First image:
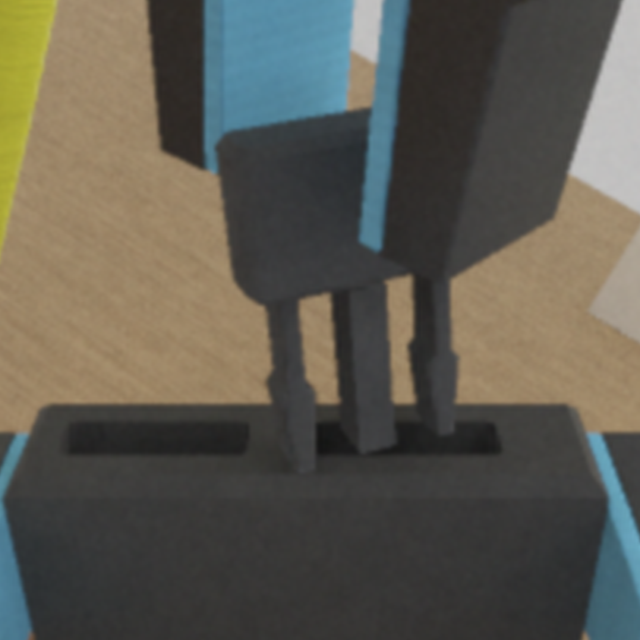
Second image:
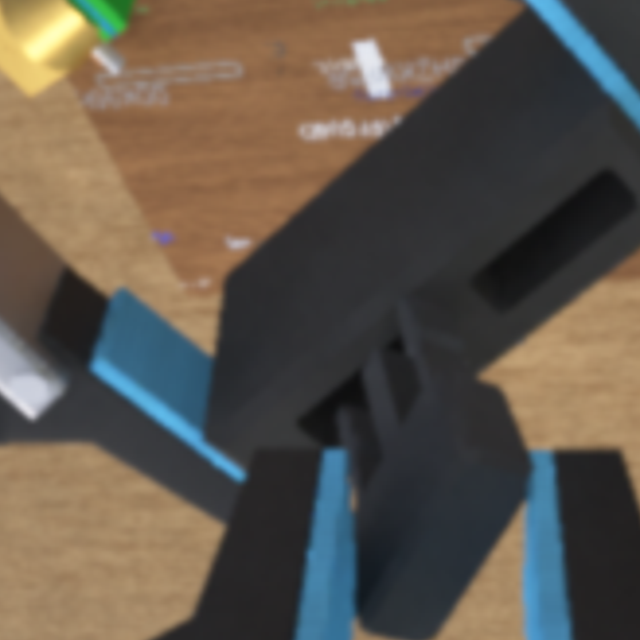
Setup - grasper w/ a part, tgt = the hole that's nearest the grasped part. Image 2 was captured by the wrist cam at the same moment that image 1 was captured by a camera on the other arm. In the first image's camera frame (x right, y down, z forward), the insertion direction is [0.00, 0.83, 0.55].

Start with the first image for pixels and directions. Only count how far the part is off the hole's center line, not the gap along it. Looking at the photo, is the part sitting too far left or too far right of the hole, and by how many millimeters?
Too far left, 4.2 mm
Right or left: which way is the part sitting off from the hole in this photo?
left
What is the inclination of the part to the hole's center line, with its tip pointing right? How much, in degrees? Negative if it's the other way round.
5
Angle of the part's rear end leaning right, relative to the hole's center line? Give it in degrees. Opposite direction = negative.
-5
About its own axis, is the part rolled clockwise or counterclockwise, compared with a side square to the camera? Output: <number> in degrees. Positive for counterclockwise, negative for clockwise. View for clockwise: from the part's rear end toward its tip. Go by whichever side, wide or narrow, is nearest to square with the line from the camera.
20
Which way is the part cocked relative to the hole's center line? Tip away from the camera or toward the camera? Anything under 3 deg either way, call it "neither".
Toward
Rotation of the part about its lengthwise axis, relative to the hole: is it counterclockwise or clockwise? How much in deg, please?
Counterclockwise, 21 deg
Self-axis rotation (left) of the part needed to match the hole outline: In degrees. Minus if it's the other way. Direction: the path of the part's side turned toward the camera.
21
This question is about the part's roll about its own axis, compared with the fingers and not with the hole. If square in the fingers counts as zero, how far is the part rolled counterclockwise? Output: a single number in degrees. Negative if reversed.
-28
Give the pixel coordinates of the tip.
(367, 439)
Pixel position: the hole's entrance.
(405, 438)
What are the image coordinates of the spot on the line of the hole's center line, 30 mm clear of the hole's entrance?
(419, 180)
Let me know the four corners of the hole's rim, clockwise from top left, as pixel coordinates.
(312, 421), (495, 421), (503, 455), (311, 455)
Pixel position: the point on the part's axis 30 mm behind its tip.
(349, 170)
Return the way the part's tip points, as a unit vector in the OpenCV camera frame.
[0.08, 0.87, 0.49]
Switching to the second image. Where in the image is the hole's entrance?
(373, 388)
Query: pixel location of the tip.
(391, 364)
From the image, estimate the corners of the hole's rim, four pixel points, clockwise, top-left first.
(292, 423), (419, 319), (456, 353), (330, 453)
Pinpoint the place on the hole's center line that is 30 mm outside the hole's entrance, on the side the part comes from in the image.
(383, 554)
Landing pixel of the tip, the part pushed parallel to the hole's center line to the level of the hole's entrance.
(391, 360)
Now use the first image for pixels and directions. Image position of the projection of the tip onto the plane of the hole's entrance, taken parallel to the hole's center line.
(367, 445)
